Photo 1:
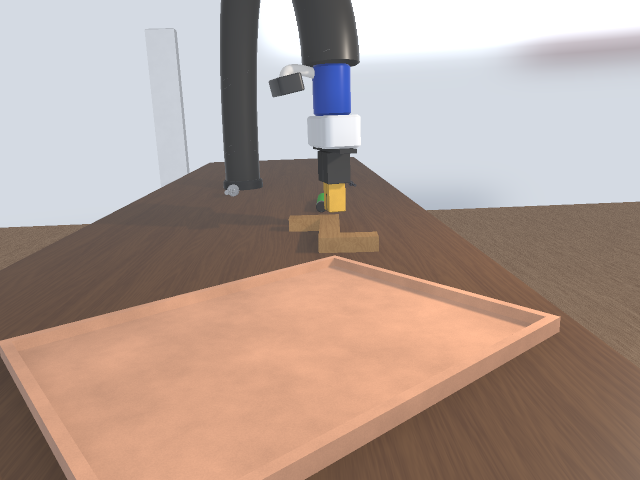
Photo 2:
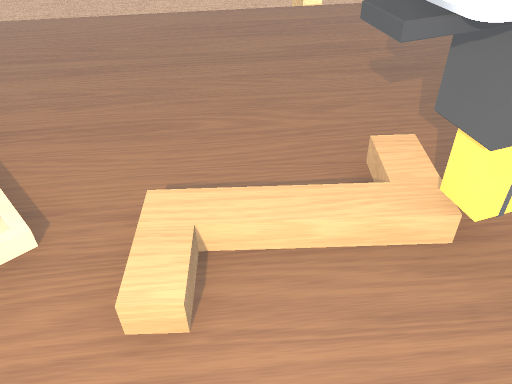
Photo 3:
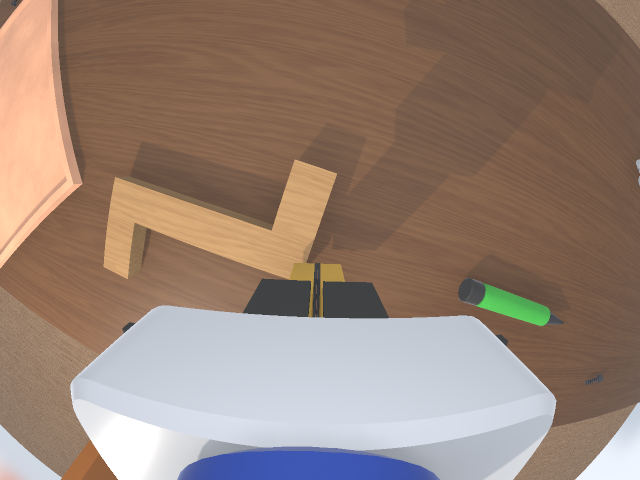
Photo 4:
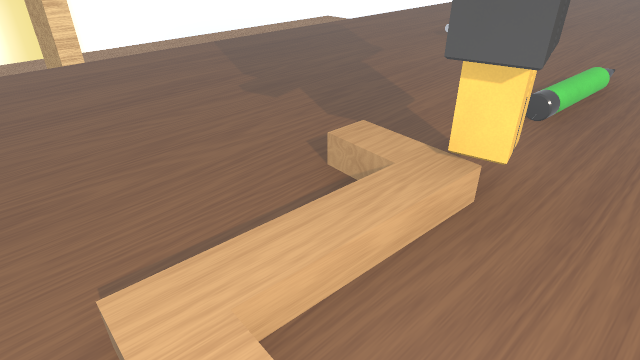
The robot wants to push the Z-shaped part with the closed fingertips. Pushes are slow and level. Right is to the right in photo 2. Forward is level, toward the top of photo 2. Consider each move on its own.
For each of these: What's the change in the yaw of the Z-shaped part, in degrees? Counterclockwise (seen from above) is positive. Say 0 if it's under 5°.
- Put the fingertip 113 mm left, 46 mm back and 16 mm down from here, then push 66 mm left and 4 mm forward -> -20
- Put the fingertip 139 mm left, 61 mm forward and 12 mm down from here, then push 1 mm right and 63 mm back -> 17
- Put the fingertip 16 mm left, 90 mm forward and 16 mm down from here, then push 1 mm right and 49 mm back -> -15
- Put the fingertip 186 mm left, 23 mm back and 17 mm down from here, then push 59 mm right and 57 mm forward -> -17
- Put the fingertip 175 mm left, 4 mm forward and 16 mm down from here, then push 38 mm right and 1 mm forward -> 0
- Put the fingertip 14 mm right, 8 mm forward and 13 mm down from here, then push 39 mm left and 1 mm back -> 0
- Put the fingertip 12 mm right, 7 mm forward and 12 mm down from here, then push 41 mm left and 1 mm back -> 0
